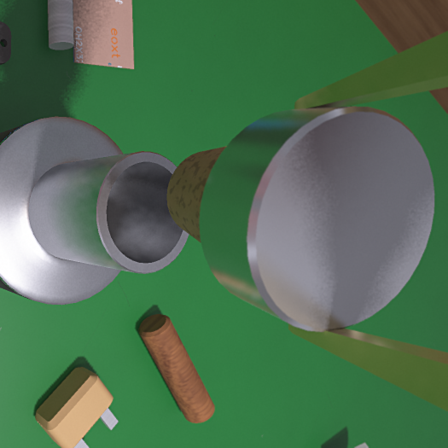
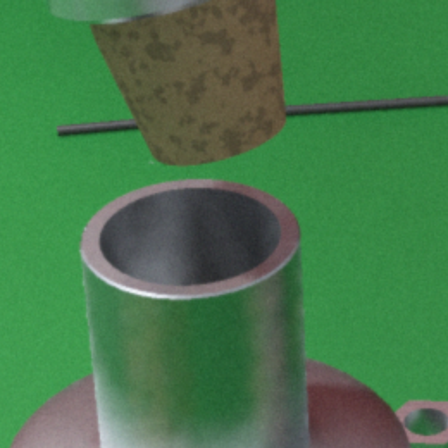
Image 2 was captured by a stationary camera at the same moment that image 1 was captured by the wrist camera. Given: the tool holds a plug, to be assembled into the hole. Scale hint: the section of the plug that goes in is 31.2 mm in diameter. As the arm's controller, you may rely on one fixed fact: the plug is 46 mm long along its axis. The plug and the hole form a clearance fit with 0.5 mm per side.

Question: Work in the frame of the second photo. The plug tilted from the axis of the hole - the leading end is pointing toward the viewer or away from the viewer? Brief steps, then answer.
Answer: If it were straight, the plug would be seen about 60° from end-on
It's seen about 70° from end-on
Its back end leans 70 - 60 = 10° away from the viewer, so its leading end points toward the viewer
Final answer: Toward
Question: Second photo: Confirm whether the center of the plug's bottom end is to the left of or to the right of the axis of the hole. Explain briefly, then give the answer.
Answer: Leading end at (219, 135), hole at (190, 235)
Gap along the axis ≈ 20.5 mm
Pushed straight in, it lands at (225, 237)
Its miss has a component of 35.2 px to the right
Scale that way ≈ 5.68 px/mm
Offset = 35.2 / 5.68 = 6.2 mm
Final answer: Right
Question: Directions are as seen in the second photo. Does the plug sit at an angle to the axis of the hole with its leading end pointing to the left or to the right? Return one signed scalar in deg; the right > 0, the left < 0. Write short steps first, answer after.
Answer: Leading end at (219, 135)
20 mm back along its center line: (188, 26)
If it were straight, that would be at (212, 30)
The difference has a component of 24.0 px to the left
At about 6.01 px/mm, that's 24.0 / 6.01 = 4.0 mm
Its back end leans asin(4.0 / 20) = 12° that way, so its leading end points to the right
Final answer: 12
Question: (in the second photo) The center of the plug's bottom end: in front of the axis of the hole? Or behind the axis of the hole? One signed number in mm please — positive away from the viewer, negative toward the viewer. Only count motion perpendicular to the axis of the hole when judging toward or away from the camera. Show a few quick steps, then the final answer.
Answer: The second photo: leading end at (219, 135), hole at (190, 235)
The first photo: leading end at (204, 193), hole at (147, 212)
Let g be the gap along the axis, d the offset away from the second photo's camera, and s the offset to the right in the second photo
s ≈ 6.2 mm
In the second photo it looks 16.6 mm out along the axis: 0.85 g + 0.53 d = 16.6
In the first photo it looks 15.4 mm out along the axis: 0.65 g - 0.74 d + 0.17 s = 15.4
Solving: g = 20.4 mm, d = -1.4 mm
Final answer: -1.4
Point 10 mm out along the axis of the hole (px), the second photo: (186, 186)
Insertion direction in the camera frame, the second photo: [0.05, 0.80, 0.59]
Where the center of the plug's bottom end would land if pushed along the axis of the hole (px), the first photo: (155, 194)
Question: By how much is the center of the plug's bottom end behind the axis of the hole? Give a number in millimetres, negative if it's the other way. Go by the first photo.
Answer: 2.9
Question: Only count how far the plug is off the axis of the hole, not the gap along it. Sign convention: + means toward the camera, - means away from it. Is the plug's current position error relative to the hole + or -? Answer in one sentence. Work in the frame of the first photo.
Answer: The error is -.
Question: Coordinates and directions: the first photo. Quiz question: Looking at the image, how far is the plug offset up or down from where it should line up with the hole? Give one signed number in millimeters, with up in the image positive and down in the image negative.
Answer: +5.6 mm
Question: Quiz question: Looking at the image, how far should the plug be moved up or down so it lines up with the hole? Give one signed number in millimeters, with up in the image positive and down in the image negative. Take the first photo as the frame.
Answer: -5.6 mm
